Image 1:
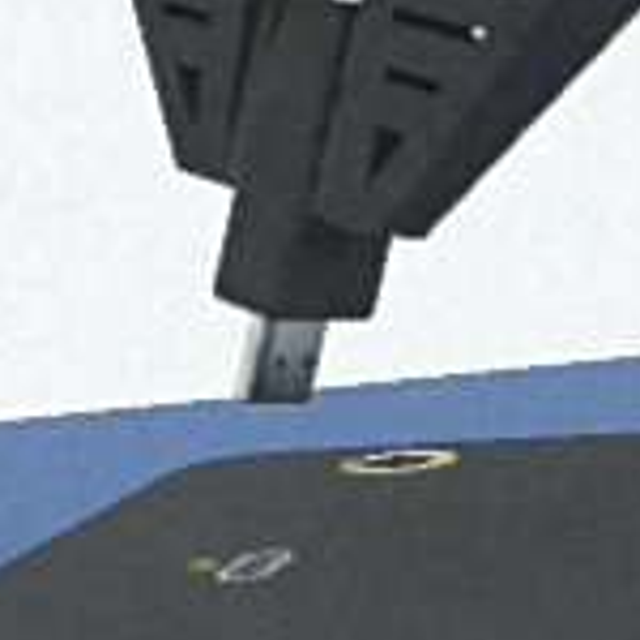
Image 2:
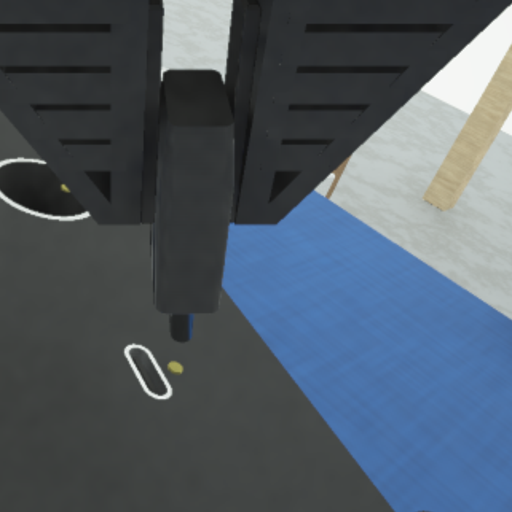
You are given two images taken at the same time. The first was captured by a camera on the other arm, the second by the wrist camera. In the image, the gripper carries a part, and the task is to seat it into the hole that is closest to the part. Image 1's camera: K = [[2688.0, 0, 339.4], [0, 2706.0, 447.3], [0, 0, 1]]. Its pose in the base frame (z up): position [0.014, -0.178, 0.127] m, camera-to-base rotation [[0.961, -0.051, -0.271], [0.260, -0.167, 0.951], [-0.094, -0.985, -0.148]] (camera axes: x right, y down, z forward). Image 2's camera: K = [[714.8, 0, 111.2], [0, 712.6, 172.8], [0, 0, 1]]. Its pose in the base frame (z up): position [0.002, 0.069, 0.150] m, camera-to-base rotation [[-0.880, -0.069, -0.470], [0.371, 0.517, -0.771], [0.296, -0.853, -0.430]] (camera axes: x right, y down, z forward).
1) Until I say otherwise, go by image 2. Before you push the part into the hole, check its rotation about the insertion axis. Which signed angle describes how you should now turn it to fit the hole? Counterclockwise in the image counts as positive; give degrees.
+22°

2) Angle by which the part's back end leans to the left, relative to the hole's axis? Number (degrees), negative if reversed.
13

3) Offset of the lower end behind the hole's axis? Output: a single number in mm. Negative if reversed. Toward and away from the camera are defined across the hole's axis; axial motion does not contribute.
-3.4

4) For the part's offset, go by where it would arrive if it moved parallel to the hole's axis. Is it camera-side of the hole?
Yes.

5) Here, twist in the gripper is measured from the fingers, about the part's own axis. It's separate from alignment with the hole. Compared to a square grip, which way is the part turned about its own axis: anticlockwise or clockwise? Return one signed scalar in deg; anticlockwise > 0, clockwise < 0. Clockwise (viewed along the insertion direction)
0

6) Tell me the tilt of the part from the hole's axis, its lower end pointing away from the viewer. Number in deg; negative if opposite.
14

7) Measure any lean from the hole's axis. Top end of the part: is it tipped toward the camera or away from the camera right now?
toward
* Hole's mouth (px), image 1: (255, 565)
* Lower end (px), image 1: (271, 399)
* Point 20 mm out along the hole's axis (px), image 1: (228, 301)
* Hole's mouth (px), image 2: (147, 371)
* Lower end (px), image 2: (179, 317)
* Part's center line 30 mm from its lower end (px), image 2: (196, 97)
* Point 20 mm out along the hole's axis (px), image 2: (201, 248)
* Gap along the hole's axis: 12.0 mm
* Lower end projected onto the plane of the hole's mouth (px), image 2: (147, 389)
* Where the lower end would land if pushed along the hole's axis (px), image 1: (286, 556)

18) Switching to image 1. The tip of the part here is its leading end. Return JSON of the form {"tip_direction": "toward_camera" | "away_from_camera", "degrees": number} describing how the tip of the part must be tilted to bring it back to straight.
{"tip_direction": "toward_camera", "degrees": 5}
